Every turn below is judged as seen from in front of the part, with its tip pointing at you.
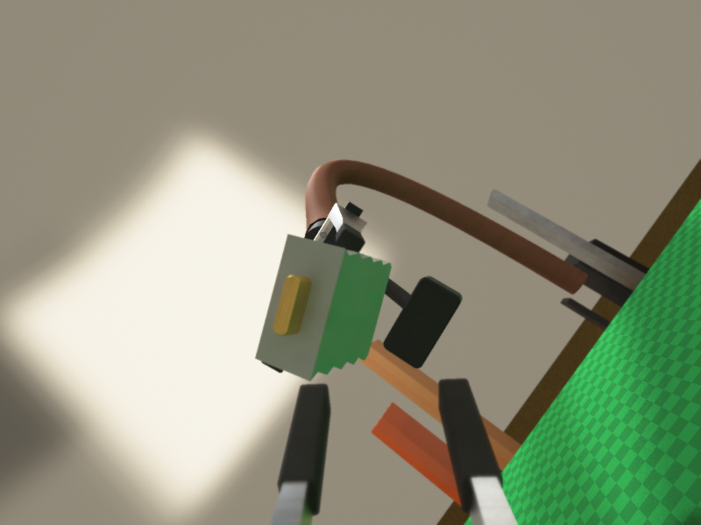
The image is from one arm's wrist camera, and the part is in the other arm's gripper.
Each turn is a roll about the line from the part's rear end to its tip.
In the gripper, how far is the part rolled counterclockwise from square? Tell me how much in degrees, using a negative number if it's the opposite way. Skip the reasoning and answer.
+19

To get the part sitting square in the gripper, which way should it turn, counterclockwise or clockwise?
Clockwise
